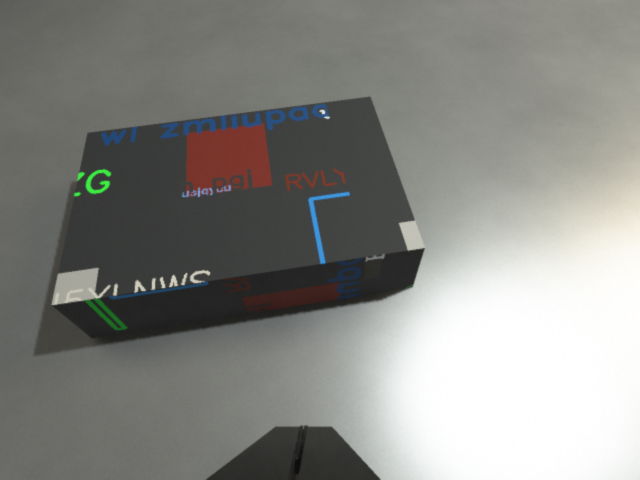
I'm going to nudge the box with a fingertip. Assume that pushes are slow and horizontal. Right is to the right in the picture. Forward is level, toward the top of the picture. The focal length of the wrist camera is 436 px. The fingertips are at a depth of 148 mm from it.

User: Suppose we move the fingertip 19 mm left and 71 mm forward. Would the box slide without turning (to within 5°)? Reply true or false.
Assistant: true

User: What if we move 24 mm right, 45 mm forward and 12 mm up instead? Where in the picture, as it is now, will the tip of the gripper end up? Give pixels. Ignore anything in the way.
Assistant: (370, 297)

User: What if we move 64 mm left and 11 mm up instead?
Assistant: (102, 426)

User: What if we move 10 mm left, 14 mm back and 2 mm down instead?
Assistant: (272, 479)
